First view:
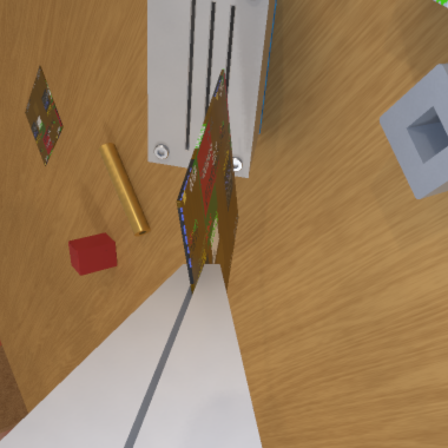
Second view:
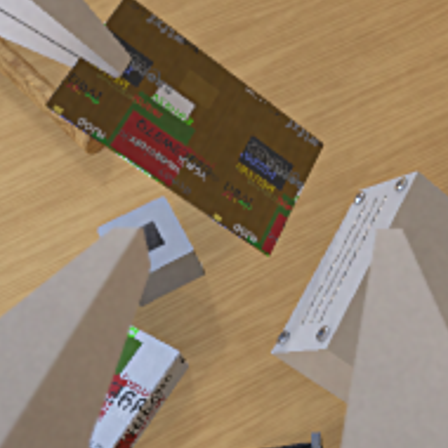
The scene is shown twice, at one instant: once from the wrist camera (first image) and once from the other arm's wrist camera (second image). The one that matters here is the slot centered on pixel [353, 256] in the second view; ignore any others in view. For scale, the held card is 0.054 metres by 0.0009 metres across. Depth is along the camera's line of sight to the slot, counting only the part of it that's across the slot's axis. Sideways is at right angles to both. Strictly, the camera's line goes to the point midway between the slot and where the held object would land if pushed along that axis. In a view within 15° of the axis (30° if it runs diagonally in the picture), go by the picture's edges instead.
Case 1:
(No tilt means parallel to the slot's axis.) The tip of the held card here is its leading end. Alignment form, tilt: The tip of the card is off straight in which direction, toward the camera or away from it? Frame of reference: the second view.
The tip is off straight by 2° toward the camera.

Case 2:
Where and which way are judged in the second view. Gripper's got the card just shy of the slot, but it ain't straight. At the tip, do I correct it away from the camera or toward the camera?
Away

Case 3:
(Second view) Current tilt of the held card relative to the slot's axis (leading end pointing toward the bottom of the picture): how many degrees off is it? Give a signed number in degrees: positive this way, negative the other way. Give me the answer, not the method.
-2

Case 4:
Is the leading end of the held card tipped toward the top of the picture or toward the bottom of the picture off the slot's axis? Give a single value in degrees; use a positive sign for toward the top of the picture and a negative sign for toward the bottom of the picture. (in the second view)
2

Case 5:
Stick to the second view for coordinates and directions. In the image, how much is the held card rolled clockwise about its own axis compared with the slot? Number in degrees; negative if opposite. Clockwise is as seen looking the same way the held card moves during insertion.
-10

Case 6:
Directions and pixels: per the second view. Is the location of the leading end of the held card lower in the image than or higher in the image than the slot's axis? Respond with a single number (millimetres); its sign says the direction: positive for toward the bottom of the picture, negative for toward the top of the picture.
-4

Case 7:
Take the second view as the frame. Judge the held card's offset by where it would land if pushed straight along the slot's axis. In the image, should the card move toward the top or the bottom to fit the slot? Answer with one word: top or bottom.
bottom

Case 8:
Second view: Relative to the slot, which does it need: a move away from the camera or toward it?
toward

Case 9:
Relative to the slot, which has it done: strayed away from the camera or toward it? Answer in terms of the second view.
away
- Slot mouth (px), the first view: (190, 80)
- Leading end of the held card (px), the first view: (230, 149)
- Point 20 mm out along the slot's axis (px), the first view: (178, 100)
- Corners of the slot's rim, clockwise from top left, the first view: (191, 1), (195, 2), (188, 148), (185, 147)
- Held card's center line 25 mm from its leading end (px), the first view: (223, 182)
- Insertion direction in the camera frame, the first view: [0.01, -0.60, 0.80]
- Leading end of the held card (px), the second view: (297, 198)
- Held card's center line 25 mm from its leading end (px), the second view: (241, 157)
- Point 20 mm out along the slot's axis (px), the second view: (310, 223)
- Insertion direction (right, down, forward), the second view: [0.70, 0.56, 0.45]
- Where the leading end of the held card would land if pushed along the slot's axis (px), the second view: (343, 232)
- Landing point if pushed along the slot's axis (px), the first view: (238, 124)
